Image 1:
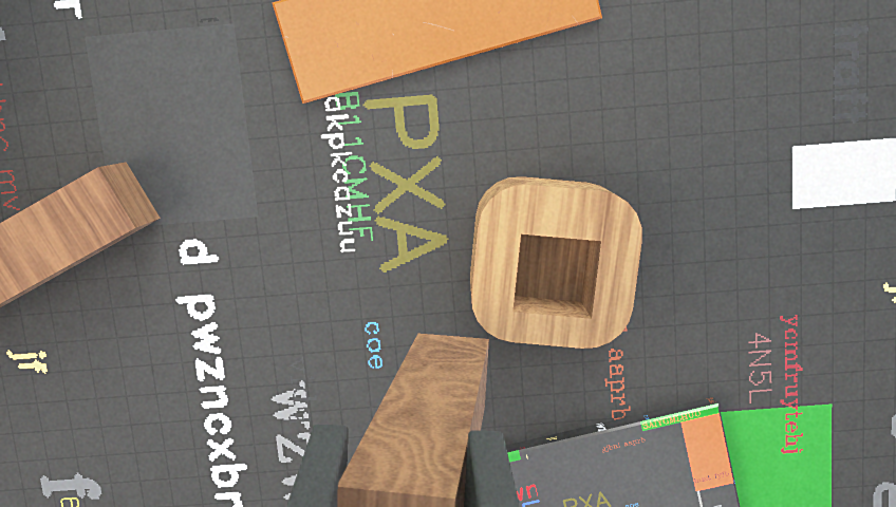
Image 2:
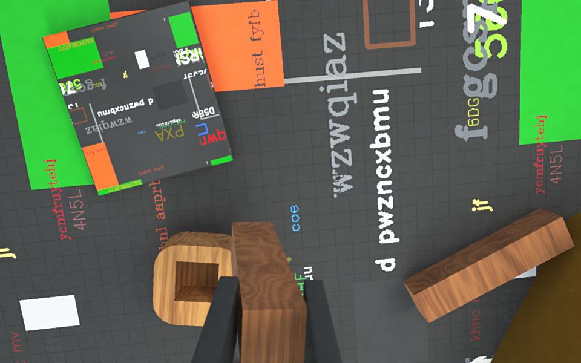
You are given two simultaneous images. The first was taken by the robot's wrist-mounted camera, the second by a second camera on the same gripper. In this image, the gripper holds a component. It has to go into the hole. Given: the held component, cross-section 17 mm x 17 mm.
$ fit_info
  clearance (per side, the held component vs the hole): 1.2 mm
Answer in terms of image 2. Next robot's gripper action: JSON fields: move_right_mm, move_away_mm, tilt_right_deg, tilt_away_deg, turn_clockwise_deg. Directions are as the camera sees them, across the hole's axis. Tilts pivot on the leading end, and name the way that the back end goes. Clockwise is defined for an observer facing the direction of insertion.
{"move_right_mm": -19.4, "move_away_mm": 27.1, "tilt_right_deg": -6, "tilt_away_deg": 1, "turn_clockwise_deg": 2}
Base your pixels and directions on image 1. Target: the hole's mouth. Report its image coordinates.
[556, 276]
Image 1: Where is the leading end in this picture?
[451, 370]
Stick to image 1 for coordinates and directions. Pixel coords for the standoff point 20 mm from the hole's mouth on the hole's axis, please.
[567, 296]
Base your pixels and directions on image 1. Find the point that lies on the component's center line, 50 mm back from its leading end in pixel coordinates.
[422, 458]
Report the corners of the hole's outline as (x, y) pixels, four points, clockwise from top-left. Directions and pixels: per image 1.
[520, 234], [601, 241], [591, 318], [512, 311]
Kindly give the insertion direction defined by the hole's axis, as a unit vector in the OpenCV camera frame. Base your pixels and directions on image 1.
[0.02, -0.18, 0.98]
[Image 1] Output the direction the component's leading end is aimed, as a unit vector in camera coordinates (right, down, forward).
[0.11, -0.17, 0.98]
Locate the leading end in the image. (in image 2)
[251, 240]
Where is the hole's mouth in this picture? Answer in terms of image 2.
[196, 282]
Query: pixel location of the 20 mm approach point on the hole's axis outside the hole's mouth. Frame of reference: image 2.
[189, 302]
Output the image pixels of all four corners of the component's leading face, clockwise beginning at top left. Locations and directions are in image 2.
[232, 221], [271, 222], [269, 258], [231, 259]
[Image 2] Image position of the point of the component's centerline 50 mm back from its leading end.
[262, 289]
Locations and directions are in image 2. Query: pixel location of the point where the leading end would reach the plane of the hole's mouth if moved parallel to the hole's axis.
[251, 236]
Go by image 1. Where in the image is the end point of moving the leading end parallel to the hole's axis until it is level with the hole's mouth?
[451, 361]
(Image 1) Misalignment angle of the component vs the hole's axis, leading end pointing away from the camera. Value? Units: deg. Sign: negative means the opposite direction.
+2
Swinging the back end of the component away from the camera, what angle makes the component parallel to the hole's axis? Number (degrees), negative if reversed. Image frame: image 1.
+2
